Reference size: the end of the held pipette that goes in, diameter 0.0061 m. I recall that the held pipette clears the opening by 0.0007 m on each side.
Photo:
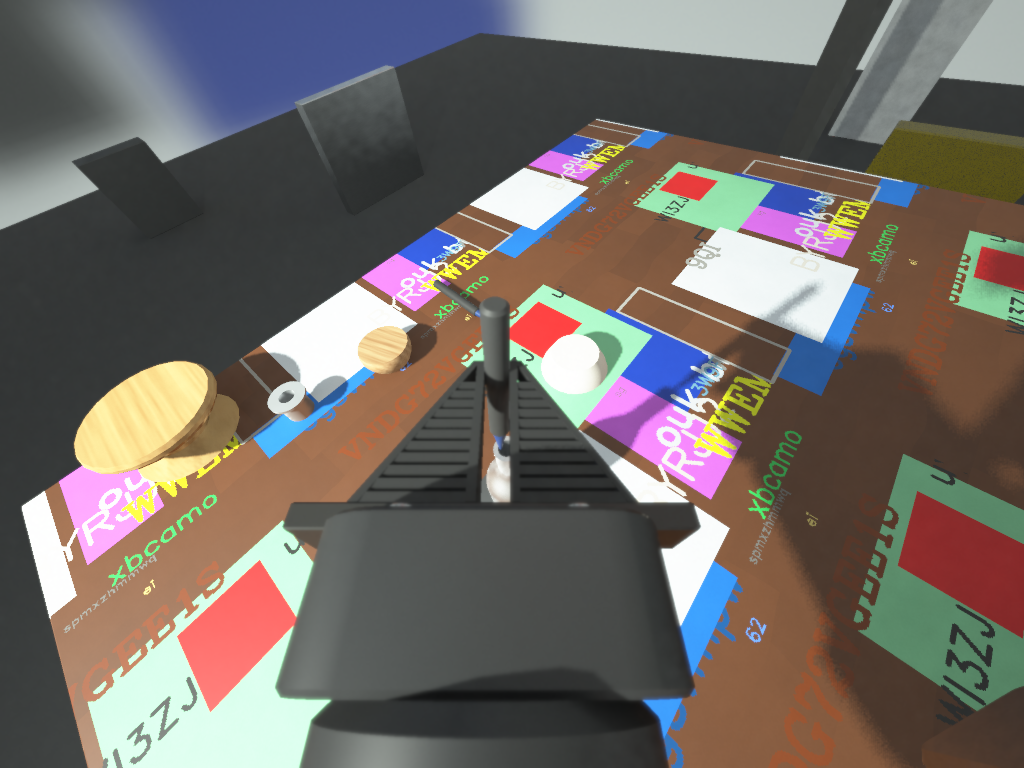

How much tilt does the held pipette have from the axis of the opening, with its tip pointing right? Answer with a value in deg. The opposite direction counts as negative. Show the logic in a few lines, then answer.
Tip at x=500, y=448
50 mm back along its center line: x=497, y=372
If it were straight, that would be at x=481, y=379
The difference has a component of 17.0 px right
At about 3.24 px/mm, that's 17.0 / 3.24 = 5.2 mm
Its back end leans asin(5.2 / 50) = 6° that way, so its tip points left
Final answer: -6
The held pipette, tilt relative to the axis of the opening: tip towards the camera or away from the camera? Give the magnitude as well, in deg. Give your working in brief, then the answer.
Tip at x=500, y=448
50 mm back along its center line: x=497, y=372
If it were straight, that would be at x=481, y=379
The difference has a component of 3.7 px away from the camera
At about 2.59 px/mm, that's 3.7 / 2.59 = 1.4 mm
Its back end leans asin(1.4 / 50) = 2° that way, so its tip points towards the camera
Final answer: towards, 2°
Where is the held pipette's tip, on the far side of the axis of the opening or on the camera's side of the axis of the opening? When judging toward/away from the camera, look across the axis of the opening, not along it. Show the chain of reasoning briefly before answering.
Tip at x=500, y=448, opening at x=506, y=448
Gap along the axis ≈ 3.6 mm
Pushed straight in, it lands at x=501, y=451
Its miss has a component of 1.6 px towards the camera
Scale that way ≈ 2.16 px/mm
Offset = 1.6 / 2.16 = 0.7 mm
Final answer: camera's side
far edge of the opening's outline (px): x=504, y=440
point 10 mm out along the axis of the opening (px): x=504, y=438
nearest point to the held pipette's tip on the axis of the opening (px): x=505, y=444
